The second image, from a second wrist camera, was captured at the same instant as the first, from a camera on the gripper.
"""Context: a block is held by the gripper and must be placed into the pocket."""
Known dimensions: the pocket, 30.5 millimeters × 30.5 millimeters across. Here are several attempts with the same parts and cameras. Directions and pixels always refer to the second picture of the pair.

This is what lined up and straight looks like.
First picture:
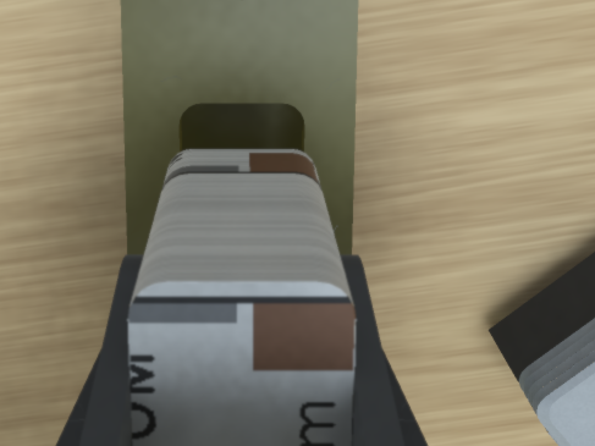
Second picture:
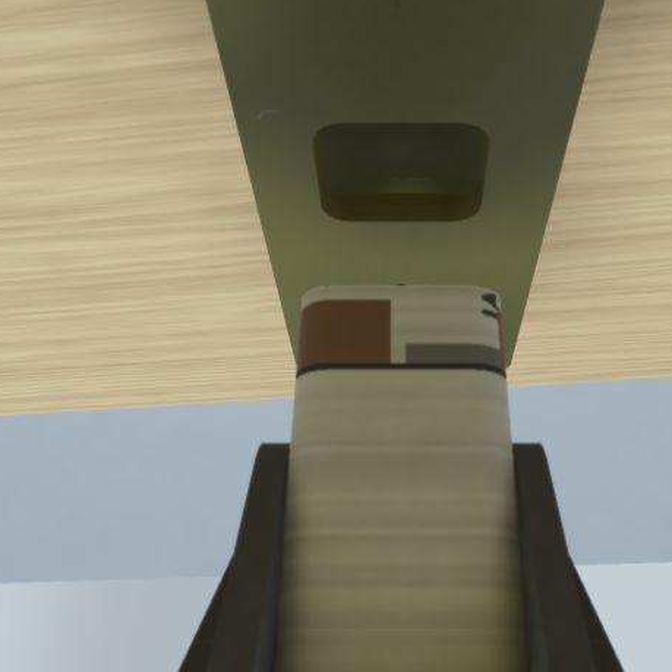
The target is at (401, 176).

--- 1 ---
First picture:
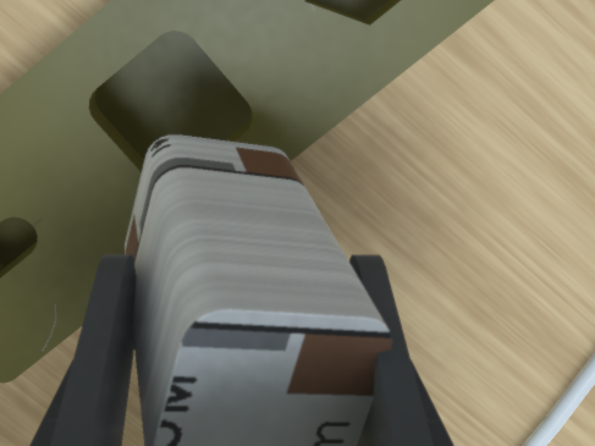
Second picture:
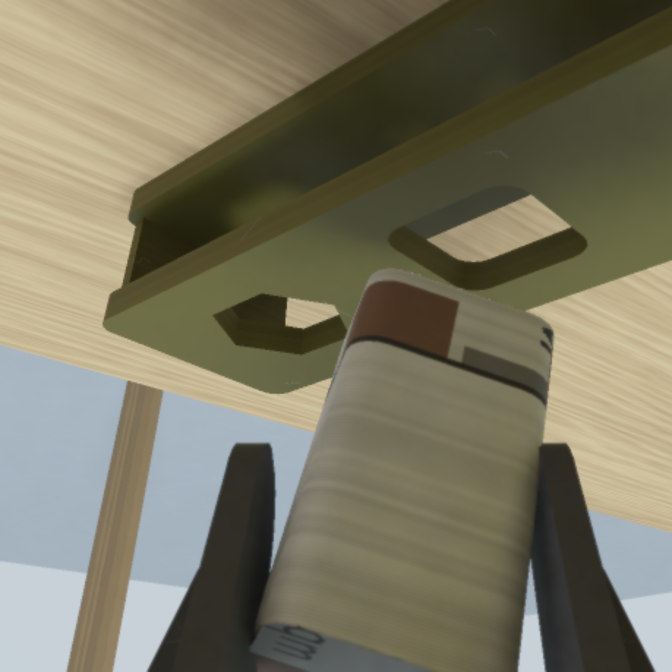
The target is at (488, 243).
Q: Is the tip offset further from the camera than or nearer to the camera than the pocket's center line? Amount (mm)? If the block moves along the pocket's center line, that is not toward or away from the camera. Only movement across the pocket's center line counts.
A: nearer, 13 mm

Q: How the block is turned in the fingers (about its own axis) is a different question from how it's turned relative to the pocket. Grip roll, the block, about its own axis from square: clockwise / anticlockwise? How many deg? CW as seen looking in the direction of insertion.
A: clockwise, 14°
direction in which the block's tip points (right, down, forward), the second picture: [0.22, -0.68, 0.70]

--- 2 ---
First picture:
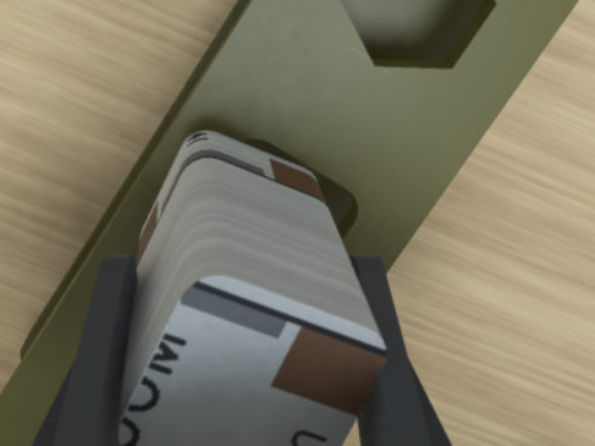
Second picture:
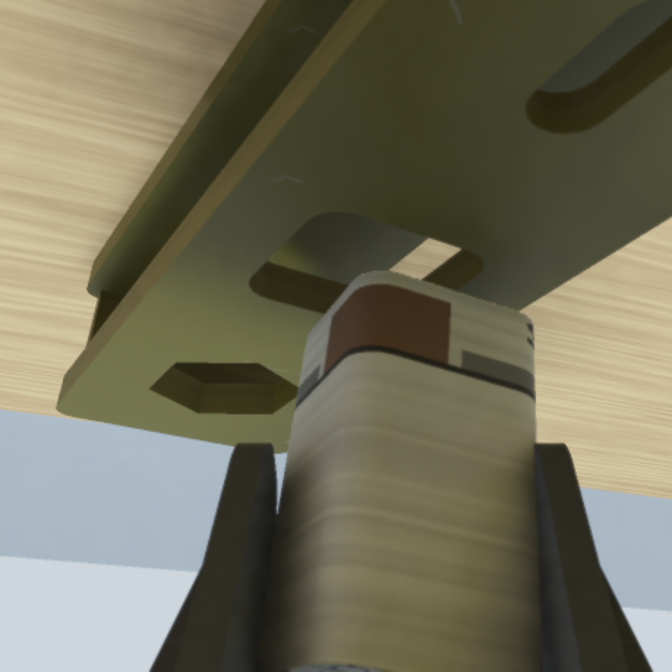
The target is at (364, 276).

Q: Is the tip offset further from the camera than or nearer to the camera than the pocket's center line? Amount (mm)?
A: further, 6 mm

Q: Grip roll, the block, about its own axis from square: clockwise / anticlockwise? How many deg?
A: clockwise, 25°
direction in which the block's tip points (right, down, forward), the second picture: [0.08, -0.75, 0.65]

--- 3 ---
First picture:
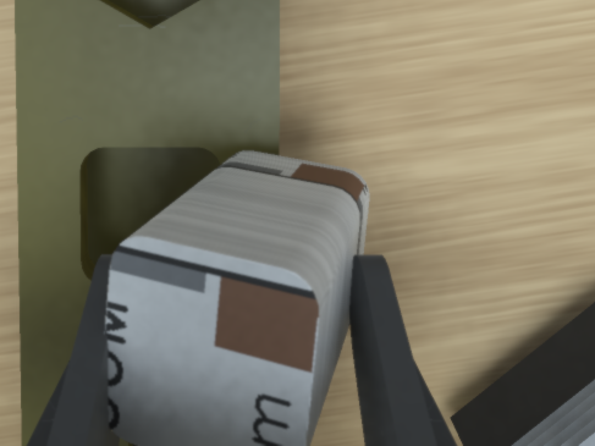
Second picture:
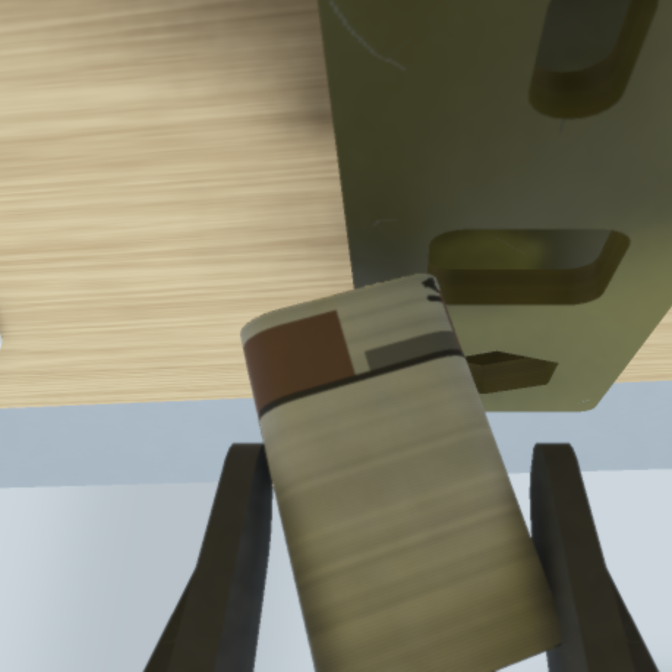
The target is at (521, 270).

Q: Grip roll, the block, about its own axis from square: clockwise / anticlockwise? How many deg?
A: clockwise, 5°
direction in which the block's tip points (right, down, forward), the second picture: [-0.31, -0.81, 0.50]
